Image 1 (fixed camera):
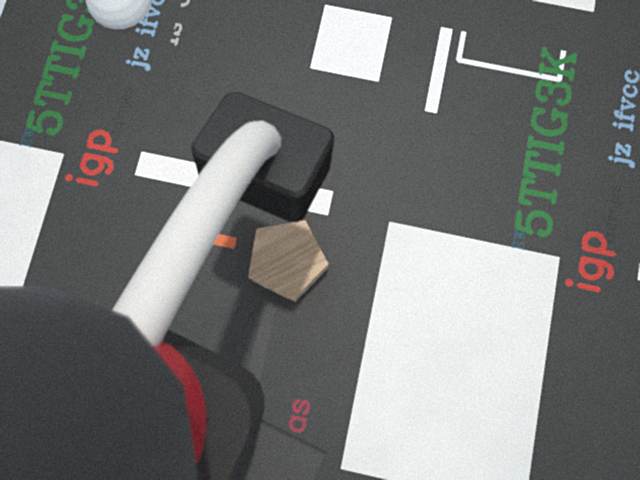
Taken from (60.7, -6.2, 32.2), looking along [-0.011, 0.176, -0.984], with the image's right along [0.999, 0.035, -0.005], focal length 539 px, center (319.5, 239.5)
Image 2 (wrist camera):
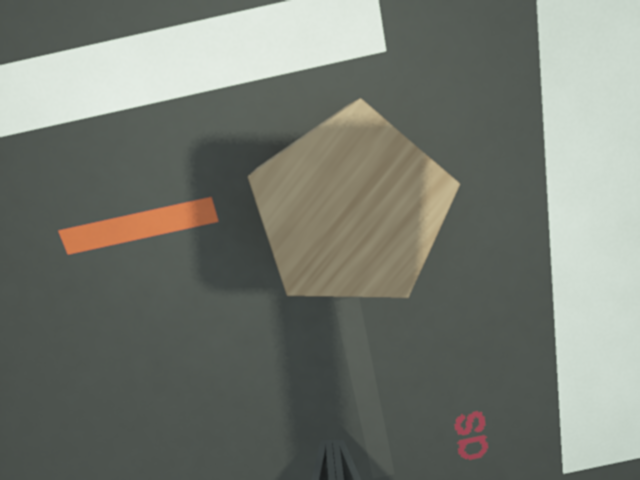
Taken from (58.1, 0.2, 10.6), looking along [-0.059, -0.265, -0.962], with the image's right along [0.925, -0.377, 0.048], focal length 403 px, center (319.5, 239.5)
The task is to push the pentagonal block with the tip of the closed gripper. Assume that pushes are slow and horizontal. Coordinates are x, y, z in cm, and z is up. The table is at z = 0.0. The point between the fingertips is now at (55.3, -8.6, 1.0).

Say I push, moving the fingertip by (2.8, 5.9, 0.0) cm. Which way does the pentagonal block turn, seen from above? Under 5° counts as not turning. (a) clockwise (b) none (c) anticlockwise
b

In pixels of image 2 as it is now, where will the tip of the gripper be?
(349, 242)

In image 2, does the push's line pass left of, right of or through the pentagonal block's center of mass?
Through it

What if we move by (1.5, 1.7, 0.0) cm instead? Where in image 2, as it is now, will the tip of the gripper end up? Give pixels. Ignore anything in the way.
(357, 393)
